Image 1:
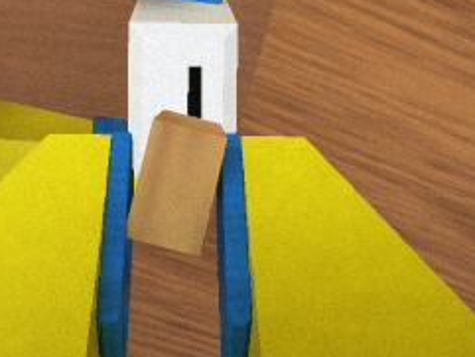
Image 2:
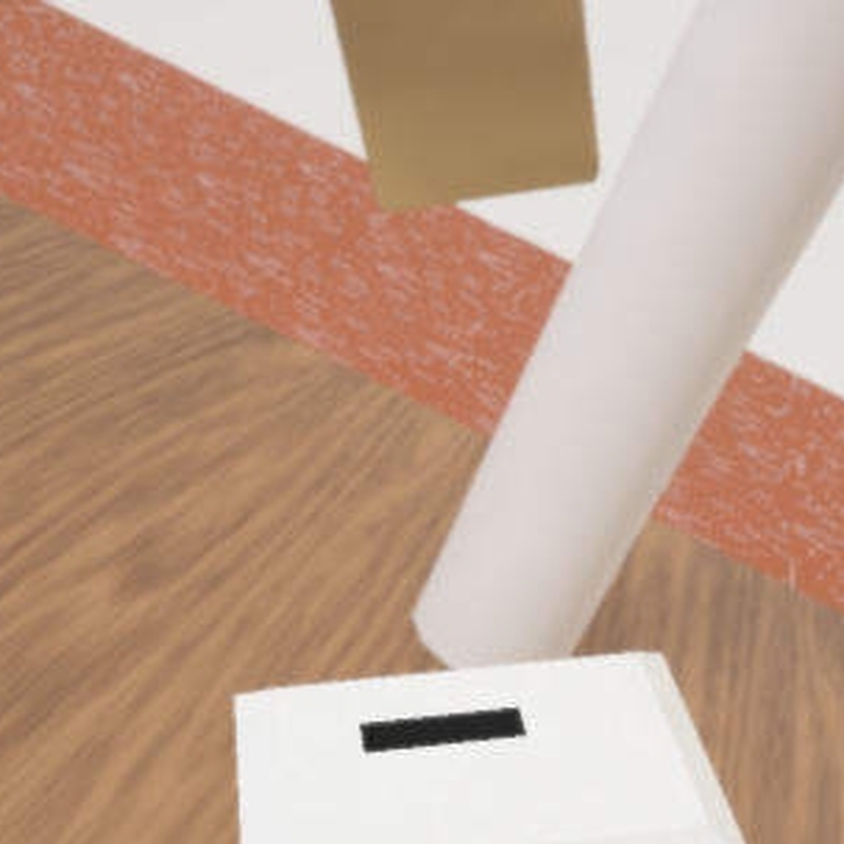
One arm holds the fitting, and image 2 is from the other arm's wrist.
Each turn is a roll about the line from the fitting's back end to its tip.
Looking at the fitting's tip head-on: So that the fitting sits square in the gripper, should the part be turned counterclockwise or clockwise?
clockwise
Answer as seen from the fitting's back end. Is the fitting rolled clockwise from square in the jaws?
yes
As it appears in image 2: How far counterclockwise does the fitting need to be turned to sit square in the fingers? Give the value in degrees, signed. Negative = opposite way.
14
